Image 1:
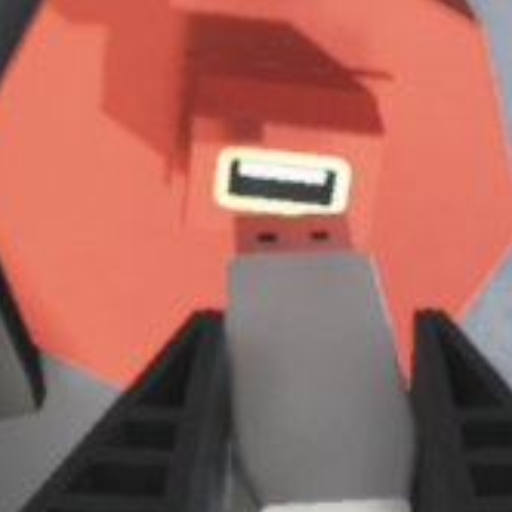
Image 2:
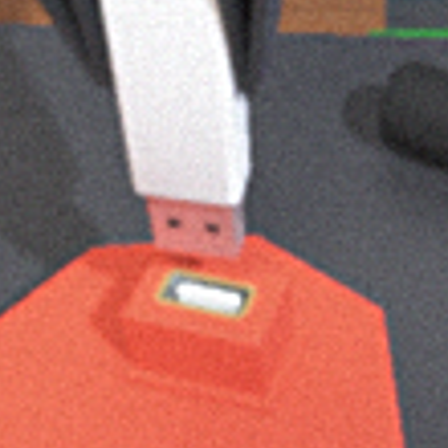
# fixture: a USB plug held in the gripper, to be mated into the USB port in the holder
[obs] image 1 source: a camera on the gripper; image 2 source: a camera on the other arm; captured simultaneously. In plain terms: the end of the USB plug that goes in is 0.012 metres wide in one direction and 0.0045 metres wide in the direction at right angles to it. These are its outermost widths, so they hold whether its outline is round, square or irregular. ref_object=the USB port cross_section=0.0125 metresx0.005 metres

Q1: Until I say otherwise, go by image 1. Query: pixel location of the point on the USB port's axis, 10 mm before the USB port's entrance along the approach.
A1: [283, 223]
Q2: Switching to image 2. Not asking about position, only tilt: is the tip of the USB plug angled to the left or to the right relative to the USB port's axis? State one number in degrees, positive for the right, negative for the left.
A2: -2
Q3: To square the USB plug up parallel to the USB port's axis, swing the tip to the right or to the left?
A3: right
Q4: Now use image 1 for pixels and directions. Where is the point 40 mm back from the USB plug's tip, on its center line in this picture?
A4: [325, 470]
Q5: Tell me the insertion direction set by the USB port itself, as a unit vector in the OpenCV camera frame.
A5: [-0.04, -0.34, 0.94]
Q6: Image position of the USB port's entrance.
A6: [281, 182]
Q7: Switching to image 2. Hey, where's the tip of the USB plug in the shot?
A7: [200, 243]
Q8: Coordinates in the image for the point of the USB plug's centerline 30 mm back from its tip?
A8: [179, 68]
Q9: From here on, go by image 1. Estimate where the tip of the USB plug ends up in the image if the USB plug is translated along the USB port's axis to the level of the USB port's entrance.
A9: [287, 185]
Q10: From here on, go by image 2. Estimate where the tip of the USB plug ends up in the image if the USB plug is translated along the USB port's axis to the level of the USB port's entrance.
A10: [209, 295]
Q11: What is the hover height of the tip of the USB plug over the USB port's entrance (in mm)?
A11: 11.1 mm
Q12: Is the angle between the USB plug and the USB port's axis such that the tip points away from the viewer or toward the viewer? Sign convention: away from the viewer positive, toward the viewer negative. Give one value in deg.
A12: 1
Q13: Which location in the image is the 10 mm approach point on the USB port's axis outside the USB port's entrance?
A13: [197, 246]
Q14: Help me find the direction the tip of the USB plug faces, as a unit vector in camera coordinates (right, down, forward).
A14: [-0.04, 0.59, 0.81]
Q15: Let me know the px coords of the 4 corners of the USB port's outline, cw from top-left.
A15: [173, 274], [250, 290], [239, 314], [161, 297]
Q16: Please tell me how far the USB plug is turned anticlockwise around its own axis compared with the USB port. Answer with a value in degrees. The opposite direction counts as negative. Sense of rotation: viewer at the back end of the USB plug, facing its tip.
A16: 8
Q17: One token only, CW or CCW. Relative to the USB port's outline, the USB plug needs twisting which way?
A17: CW
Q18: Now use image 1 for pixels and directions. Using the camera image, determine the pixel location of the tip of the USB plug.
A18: [289, 230]
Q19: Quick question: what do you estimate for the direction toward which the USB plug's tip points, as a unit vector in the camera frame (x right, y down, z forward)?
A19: [-0.09, -0.34, 0.94]
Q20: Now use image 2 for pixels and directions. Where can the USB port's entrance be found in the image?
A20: [205, 294]
